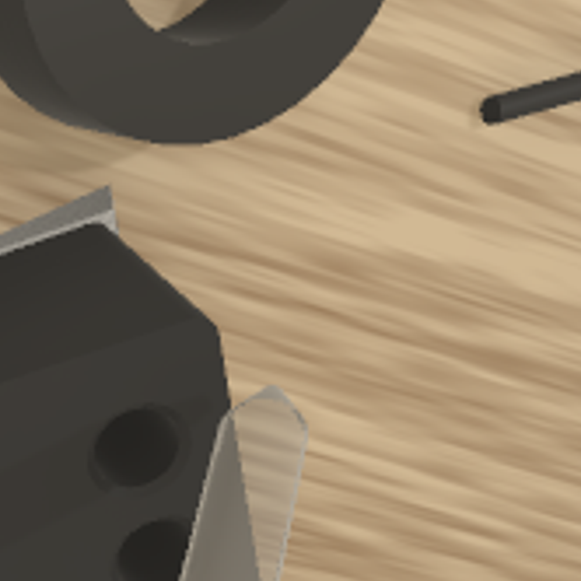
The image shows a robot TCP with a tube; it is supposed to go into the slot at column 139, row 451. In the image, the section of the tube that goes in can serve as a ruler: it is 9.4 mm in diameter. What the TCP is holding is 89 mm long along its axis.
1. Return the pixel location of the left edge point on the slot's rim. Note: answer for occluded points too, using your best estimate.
(97, 451)
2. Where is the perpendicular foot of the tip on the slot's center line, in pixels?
(153, 468)
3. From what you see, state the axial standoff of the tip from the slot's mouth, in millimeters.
5.4
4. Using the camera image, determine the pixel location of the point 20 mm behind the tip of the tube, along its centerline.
(249, 492)
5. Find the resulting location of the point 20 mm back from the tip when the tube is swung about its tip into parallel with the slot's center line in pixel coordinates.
(341, 458)
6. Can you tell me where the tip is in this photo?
(272, 393)
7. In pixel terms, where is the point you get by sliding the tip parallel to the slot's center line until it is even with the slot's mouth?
(255, 378)
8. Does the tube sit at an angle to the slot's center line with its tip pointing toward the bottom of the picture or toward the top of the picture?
Up
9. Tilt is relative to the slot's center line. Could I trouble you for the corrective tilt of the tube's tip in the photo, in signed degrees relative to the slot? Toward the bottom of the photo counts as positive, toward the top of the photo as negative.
+14°
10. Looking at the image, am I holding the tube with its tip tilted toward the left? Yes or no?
No
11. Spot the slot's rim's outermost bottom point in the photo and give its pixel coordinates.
(131, 490)
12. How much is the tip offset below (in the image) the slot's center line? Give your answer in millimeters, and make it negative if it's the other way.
-9.4
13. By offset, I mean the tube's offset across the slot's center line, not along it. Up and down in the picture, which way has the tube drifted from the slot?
Up
